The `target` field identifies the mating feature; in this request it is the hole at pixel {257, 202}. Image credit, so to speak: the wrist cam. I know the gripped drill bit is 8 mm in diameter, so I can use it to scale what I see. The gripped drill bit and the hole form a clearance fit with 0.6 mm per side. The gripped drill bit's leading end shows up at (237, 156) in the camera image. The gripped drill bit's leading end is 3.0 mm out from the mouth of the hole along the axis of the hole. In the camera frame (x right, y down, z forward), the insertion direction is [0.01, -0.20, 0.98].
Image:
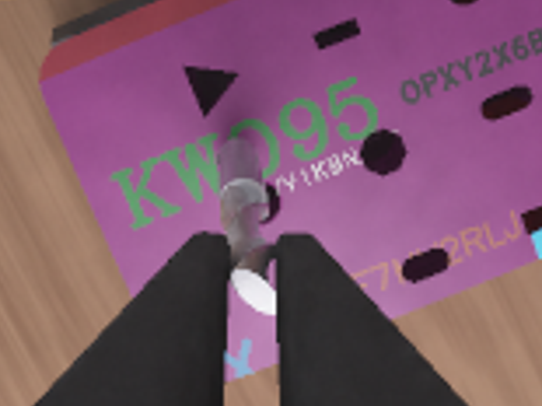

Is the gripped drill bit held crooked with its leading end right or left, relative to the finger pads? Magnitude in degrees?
left, 3°
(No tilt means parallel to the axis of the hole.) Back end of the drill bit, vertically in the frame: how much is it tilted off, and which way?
3°, down
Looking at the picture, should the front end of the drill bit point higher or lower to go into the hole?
lower
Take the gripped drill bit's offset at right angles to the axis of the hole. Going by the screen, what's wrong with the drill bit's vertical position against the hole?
It's high
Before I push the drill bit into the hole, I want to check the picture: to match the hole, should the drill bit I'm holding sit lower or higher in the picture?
lower
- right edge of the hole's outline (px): (280, 202)
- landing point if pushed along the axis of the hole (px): (237, 154)
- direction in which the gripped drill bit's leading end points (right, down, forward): [-0.04, -0.26, 0.97]
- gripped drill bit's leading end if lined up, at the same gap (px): (257, 205)
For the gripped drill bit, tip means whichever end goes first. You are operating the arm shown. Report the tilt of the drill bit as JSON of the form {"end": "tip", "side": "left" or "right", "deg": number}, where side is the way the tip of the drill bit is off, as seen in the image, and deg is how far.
{"end": "tip", "side": "left", "deg": 3}
